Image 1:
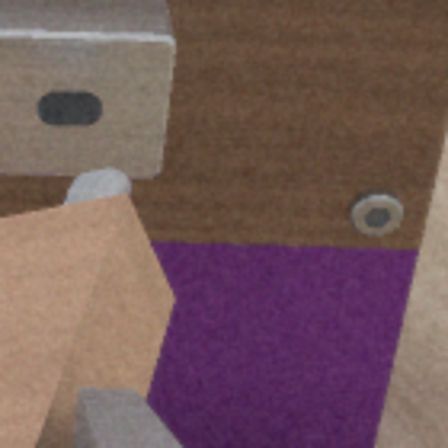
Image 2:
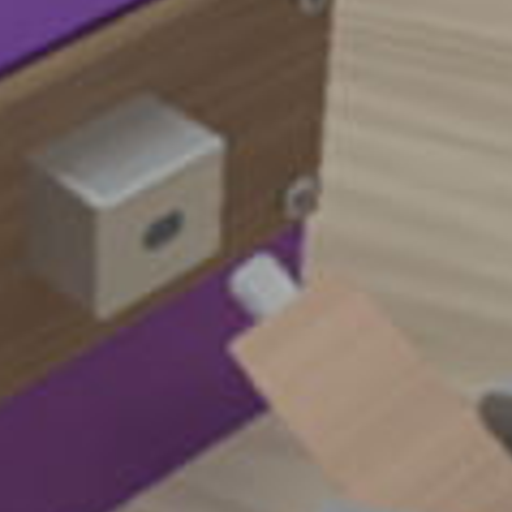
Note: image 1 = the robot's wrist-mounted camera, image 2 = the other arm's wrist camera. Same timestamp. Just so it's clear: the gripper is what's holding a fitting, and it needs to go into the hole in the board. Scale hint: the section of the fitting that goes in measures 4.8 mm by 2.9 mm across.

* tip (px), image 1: (102, 185)
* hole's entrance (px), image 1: (69, 108)
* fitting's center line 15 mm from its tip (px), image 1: (55, 305)
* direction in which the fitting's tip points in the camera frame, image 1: [0.32, -0.46, 0.83]
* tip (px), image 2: (250, 273)
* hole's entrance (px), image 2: (163, 230)
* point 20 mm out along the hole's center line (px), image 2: (313, 331)
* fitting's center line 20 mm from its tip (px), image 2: (358, 400)
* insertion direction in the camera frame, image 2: [-0.66, -0.48, 0.57]
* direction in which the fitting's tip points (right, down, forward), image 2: [-0.41, -0.57, 0.71]
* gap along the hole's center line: 10 mm
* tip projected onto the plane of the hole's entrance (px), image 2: (177, 224)
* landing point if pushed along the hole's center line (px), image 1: (92, 112)
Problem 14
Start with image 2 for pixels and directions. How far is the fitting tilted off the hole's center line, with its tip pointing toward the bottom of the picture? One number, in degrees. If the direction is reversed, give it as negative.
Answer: -12
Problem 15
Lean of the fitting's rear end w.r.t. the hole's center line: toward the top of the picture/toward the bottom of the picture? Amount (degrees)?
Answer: 12° down
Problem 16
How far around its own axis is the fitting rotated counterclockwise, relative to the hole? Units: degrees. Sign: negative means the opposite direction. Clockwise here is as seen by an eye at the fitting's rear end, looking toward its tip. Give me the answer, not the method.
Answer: 27
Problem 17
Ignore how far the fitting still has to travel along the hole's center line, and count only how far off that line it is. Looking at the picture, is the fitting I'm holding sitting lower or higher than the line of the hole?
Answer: higher
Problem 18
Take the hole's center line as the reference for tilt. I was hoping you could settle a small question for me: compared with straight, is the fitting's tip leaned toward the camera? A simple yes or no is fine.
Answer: No
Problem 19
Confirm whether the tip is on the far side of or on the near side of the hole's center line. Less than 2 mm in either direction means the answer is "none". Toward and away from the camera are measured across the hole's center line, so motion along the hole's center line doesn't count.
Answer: none
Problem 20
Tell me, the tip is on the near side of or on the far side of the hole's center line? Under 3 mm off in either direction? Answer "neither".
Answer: neither
